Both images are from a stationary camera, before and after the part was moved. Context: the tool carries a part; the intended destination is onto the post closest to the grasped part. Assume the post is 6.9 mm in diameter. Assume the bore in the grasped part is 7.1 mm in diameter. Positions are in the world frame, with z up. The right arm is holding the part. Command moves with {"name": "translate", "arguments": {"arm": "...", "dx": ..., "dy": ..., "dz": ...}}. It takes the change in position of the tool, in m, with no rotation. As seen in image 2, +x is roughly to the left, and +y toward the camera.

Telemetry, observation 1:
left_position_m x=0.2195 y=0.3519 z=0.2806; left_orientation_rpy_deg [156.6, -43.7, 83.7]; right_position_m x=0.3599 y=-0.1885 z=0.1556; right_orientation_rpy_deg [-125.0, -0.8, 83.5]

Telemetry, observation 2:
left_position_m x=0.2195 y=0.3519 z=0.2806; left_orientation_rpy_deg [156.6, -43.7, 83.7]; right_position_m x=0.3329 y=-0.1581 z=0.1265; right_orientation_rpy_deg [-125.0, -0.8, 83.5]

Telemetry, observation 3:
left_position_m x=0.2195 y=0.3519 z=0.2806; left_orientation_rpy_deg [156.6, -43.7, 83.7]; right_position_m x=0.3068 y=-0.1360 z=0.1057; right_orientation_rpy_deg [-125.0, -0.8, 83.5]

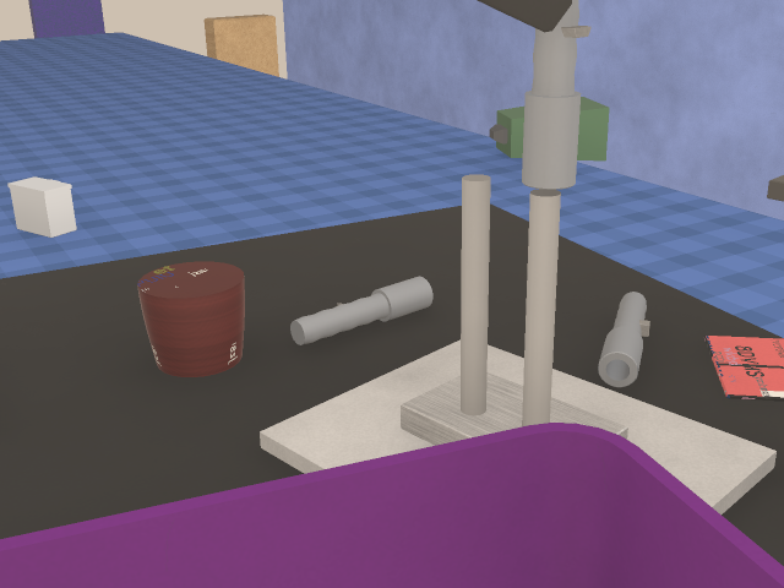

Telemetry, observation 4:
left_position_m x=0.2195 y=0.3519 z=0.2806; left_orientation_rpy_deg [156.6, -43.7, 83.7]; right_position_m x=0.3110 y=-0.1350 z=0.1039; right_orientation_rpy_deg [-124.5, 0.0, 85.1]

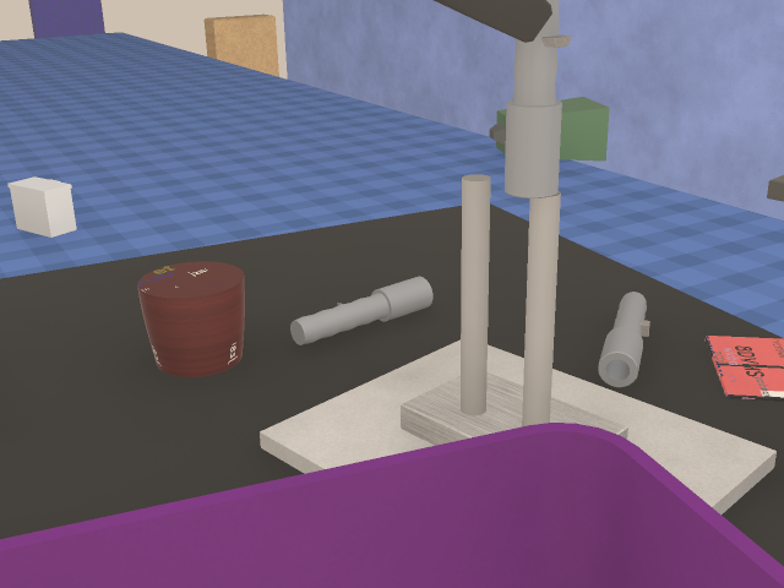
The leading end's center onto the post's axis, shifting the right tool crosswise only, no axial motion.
{"name": "translate", "arguments": {"arm": "right", "dx": -0.0032, "dy": 0.0002, "dz": 0.0000}}
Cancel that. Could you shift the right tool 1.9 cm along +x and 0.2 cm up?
{"name": "translate", "arguments": {"arm": "right", "dx": 0.0190, "dy": 0.0000, "dz": 0.0020}}
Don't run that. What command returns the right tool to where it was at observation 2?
{"name": "translate", "arguments": {"arm": "right", "dx": 0.0219, "dy": -0.0231, "dz": 0.0226}}
